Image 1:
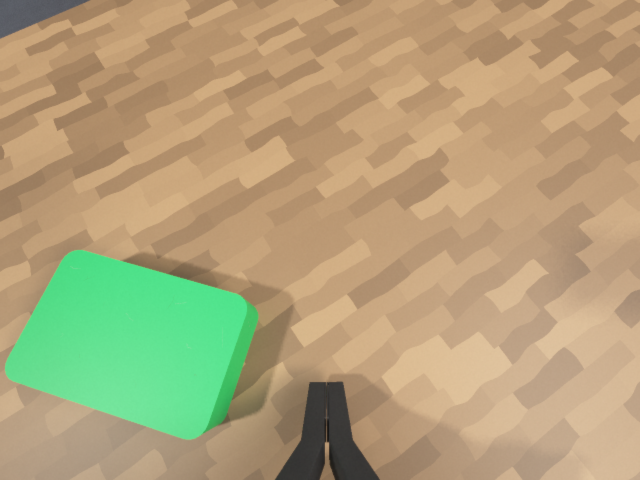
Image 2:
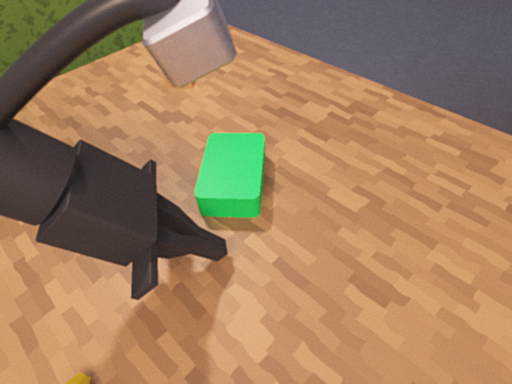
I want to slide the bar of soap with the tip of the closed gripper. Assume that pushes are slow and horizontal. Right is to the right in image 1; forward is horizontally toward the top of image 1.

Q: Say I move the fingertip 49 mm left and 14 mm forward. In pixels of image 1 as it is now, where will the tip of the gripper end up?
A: (217, 360)

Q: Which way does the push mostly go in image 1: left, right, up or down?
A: left

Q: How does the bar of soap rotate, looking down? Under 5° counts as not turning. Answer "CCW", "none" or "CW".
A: none

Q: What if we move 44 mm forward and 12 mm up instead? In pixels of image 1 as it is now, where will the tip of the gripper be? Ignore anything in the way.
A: (325, 289)
